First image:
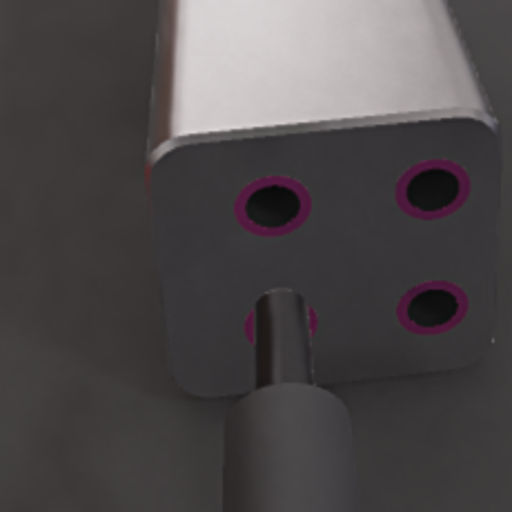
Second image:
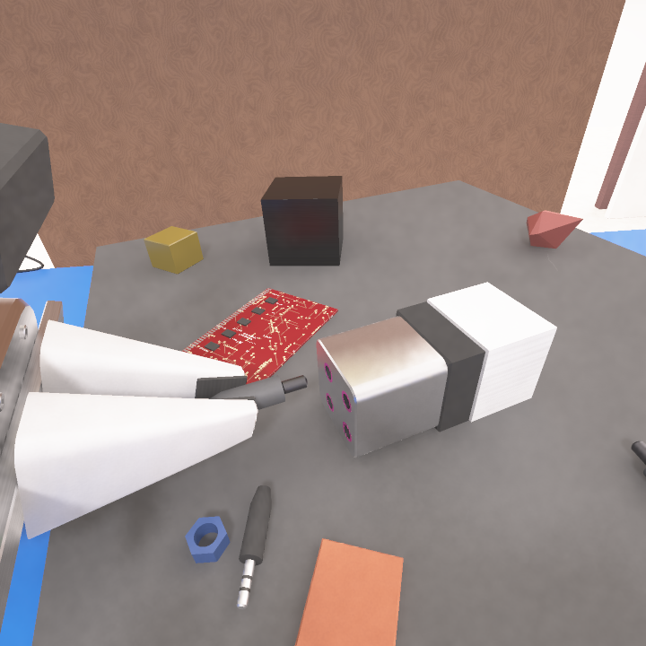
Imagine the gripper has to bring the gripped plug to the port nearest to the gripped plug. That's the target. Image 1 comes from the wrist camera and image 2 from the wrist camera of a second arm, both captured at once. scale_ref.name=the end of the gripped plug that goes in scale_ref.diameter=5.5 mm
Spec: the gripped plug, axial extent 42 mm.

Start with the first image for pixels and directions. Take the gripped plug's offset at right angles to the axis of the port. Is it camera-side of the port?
No.
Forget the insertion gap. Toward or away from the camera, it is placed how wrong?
Too far away from the camera
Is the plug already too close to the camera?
No
